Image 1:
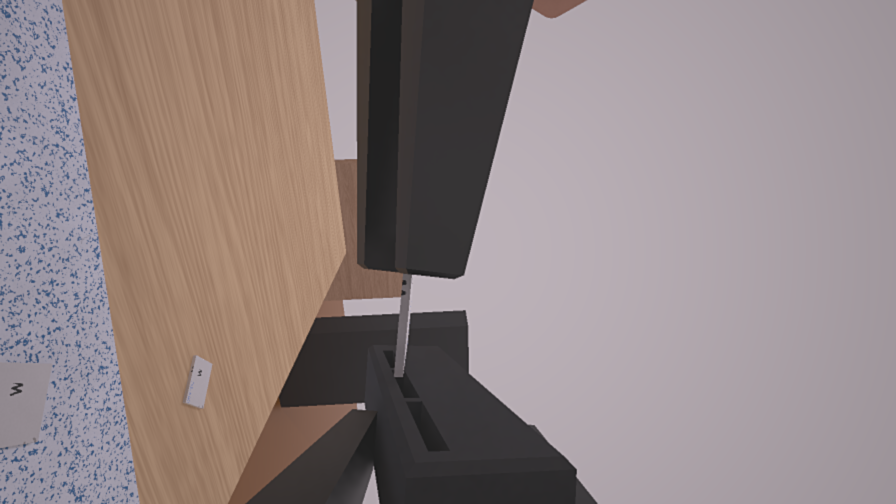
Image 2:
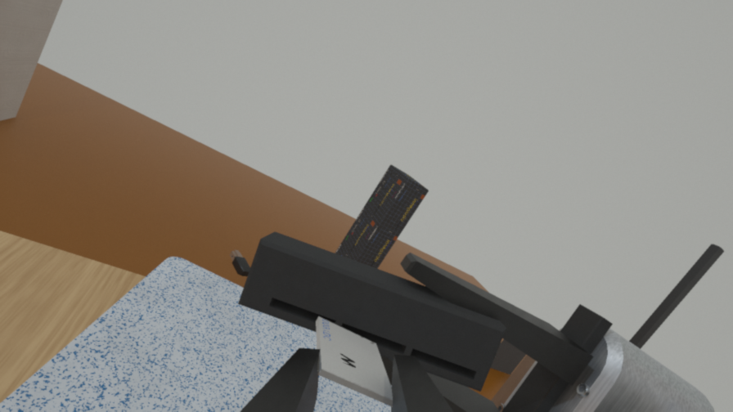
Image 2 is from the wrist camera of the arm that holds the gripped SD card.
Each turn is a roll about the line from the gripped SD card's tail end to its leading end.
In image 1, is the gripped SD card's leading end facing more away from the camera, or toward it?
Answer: Away

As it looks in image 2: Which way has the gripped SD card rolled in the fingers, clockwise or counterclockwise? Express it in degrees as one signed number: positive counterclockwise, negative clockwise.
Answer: -26

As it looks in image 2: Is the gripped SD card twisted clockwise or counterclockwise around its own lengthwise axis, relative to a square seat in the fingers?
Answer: Clockwise

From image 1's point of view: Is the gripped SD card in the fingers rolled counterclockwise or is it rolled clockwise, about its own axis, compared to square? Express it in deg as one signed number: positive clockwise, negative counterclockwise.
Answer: 26
